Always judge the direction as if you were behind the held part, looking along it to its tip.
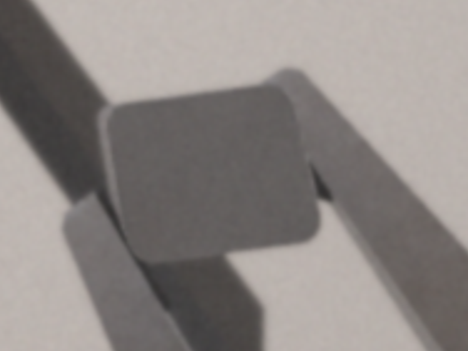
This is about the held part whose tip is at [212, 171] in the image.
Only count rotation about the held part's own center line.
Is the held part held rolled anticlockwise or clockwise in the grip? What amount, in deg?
24° anticlockwise

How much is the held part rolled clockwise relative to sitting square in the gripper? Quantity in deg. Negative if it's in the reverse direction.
-24
